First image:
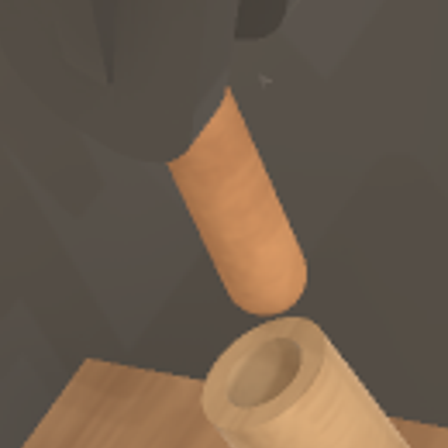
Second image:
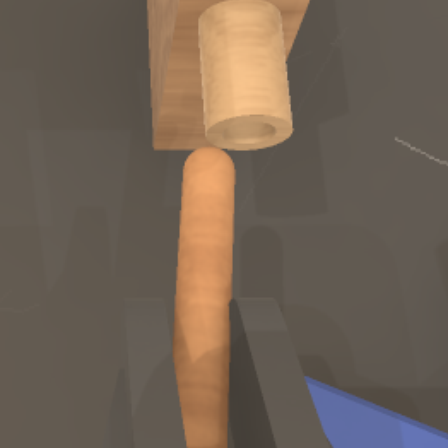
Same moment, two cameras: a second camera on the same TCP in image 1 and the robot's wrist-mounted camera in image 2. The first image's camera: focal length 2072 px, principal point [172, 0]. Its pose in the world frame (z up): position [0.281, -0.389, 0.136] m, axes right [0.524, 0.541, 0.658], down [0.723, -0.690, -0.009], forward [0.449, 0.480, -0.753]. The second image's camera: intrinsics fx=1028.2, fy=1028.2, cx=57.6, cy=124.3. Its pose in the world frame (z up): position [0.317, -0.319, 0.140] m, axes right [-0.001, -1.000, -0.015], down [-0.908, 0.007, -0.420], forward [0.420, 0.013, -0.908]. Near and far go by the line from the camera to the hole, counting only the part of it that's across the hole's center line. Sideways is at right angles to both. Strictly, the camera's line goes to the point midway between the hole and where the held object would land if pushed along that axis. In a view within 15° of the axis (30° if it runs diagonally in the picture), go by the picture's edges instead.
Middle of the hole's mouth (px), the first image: [263, 372]
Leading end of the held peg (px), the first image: [278, 302]
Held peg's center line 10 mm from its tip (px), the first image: [227, 190]
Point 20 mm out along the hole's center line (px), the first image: [98, 162]
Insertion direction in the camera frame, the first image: [0.52, 0.72, 0.45]
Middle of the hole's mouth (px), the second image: [248, 133]
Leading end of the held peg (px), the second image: [209, 150]
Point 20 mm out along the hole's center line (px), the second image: [264, 313]
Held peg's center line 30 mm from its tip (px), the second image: [197, 423]
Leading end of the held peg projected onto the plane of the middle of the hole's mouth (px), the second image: [208, 135]
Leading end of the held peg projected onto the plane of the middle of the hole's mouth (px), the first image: [292, 321]
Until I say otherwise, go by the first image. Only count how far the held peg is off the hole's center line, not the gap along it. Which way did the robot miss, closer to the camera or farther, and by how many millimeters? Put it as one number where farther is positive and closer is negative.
+2.4 mm
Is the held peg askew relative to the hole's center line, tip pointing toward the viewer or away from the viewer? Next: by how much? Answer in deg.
Away, 4.3 deg
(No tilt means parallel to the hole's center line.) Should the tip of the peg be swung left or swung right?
It should be swung right.
